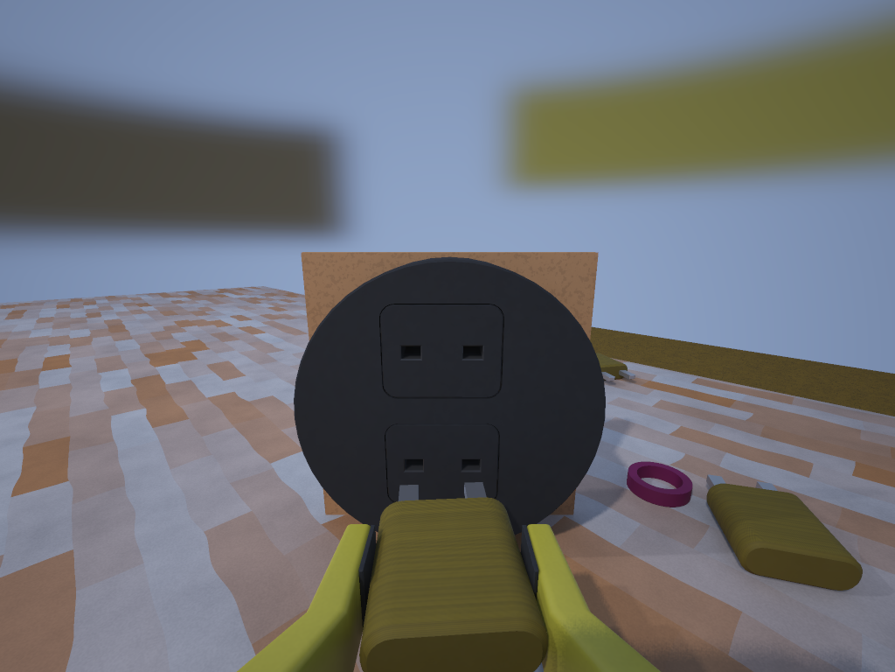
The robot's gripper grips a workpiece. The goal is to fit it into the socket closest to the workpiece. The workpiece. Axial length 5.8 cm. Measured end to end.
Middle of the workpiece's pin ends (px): (441, 487)
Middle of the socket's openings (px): (442, 465)
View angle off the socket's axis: 31 degrees
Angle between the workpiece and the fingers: 4 degrees
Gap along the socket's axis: 15.9 mm
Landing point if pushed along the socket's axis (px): (442, 463)
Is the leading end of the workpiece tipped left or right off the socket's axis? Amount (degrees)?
Left, 4 degrees
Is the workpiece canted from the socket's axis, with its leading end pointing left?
Yes
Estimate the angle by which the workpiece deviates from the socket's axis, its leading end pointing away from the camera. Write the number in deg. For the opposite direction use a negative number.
1
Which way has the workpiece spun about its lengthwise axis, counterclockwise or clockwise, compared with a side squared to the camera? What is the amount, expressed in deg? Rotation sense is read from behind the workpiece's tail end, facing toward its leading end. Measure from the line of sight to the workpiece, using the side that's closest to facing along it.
Clockwise, 4 degrees
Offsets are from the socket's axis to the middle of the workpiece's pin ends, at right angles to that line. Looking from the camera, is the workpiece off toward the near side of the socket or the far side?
Near side
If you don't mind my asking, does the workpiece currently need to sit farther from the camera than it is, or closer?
farther
